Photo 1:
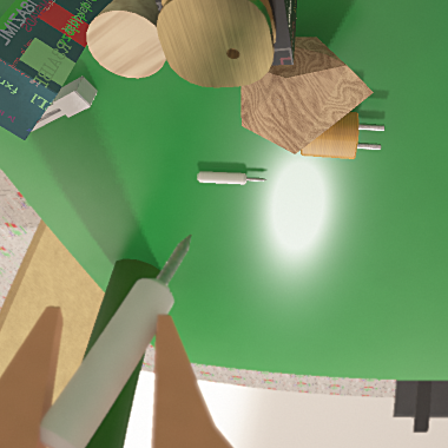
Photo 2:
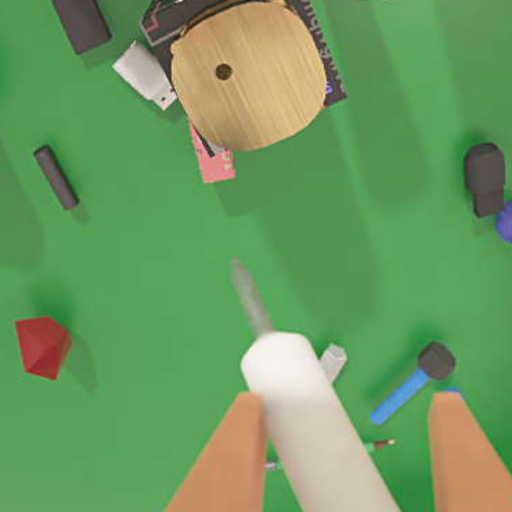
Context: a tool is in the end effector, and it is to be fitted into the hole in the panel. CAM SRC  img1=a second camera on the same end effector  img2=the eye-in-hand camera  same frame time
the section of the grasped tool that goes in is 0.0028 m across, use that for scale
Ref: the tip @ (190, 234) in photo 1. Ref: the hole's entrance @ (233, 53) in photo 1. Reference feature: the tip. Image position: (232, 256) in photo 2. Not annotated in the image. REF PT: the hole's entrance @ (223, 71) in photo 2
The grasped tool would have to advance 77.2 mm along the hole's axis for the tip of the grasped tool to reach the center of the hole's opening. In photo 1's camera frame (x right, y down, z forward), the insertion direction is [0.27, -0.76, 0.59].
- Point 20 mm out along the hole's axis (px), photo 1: (224, 90)
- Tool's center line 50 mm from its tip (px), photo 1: (79, 409)
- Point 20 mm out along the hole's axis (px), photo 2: (224, 98)
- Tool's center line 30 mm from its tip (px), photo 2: (308, 426)
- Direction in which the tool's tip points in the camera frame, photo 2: [-0.42, -0.57, 0.70]
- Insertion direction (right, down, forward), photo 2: [-0.22, -0.47, 0.85]
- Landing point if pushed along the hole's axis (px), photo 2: (222, 84)
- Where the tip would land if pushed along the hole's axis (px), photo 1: (236, 46)
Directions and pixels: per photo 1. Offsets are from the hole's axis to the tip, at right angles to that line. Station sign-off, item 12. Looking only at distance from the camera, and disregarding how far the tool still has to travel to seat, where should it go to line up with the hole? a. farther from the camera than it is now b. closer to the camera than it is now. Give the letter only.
a
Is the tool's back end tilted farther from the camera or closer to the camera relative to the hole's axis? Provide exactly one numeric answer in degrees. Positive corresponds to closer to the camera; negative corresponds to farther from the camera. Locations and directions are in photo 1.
9
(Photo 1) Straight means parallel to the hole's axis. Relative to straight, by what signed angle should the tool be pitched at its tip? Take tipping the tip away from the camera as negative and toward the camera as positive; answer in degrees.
+9°
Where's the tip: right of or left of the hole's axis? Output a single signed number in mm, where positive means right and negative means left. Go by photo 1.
0.5
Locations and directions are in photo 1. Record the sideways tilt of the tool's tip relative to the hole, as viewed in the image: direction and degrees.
Right, 13°
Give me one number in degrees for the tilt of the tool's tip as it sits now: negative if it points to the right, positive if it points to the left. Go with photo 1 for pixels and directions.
-13°
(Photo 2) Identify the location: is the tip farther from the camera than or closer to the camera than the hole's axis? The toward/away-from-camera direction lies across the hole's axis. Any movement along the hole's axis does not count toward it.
Farther
